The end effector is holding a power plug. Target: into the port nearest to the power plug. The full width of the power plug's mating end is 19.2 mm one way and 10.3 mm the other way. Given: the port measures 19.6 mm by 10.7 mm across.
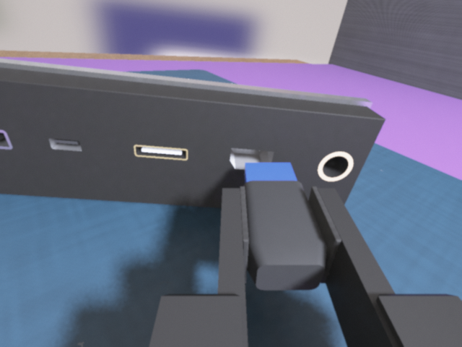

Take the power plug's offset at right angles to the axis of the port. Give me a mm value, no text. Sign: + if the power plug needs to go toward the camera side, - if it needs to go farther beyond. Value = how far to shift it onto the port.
2.5
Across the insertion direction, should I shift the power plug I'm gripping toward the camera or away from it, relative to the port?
I should shift it toward the camera.
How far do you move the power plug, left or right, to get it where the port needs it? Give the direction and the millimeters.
5.4 mm left
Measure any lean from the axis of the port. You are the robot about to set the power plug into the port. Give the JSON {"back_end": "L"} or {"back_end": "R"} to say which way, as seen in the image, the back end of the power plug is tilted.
{"back_end": "L"}
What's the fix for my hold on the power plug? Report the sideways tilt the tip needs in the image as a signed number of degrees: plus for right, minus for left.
-2°
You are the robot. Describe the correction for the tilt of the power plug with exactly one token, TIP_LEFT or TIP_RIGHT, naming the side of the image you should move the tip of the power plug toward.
TIP_LEFT
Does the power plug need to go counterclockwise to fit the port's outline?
No
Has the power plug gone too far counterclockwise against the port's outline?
Yes
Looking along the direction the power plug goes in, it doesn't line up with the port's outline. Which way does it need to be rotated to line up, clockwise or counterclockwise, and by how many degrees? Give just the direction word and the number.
clockwise 6
